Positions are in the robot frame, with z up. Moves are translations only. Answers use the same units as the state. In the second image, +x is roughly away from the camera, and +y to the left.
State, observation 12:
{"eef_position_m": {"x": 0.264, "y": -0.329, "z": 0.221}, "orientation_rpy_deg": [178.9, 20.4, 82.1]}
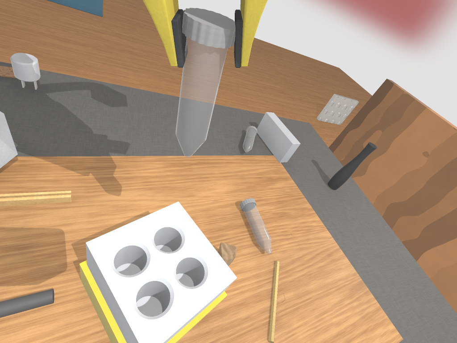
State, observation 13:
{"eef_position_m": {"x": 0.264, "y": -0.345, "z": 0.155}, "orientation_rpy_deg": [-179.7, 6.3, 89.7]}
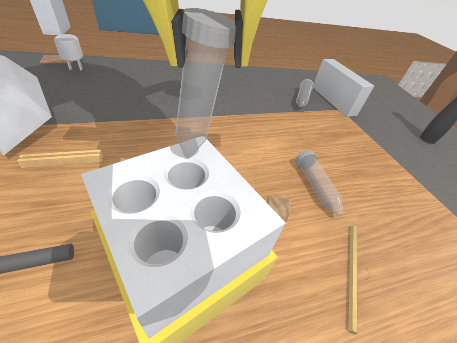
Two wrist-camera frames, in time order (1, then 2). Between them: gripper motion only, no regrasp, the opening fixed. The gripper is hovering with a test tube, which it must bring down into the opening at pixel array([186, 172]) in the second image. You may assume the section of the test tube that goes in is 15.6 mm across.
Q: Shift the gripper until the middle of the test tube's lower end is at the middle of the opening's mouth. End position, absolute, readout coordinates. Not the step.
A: {"x": 0.253, "y": -0.346, "z": 0.153}
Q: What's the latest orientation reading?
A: [-179.7, 6.3, 89.7]
